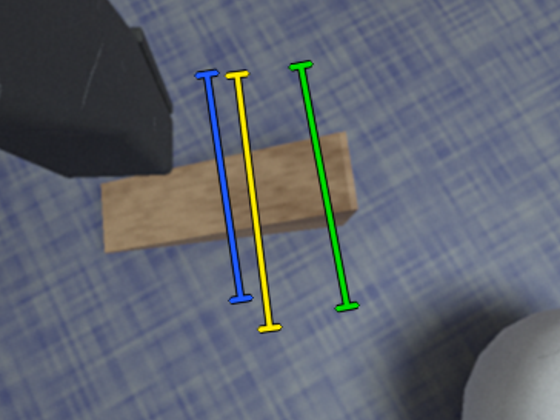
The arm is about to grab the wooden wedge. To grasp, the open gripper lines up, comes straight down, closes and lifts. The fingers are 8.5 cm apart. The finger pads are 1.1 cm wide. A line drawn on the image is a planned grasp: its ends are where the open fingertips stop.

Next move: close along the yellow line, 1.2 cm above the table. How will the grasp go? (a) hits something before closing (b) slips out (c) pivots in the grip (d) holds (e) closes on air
d
